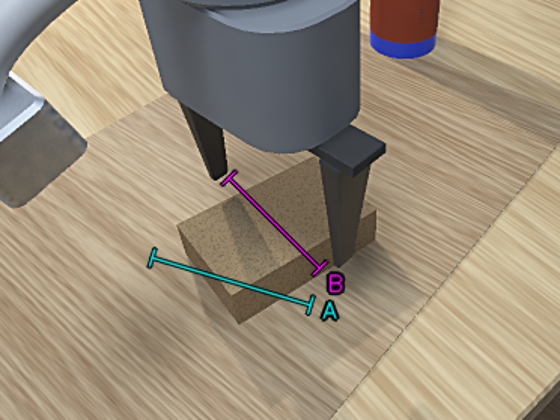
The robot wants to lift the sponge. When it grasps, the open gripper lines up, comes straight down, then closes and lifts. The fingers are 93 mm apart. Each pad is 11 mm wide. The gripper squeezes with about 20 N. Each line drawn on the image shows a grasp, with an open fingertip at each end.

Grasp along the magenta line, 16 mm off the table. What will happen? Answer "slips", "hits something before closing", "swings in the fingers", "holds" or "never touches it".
holds
